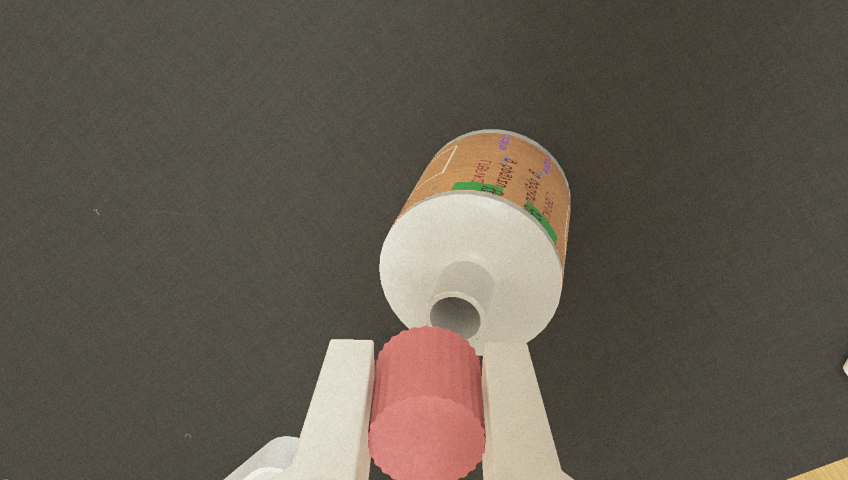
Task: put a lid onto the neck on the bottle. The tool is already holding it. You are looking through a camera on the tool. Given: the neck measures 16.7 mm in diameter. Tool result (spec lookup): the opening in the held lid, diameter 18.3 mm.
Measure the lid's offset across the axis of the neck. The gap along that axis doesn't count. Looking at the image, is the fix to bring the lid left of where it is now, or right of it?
The fix is to bring it right.

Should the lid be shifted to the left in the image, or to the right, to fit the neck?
It should be shifted to the right.

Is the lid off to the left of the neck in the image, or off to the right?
It's off to the left.

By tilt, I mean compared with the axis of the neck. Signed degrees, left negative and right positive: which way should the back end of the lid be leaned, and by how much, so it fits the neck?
-11.1°

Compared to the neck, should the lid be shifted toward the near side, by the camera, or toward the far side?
Toward the far side, 2.0 mm.

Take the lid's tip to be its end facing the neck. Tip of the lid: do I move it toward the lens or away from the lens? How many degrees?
Toward the lens, 3.2°

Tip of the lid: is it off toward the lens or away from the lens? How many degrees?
Away from the lens, 3.2°

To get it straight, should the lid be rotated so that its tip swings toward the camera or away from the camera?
Toward the camera
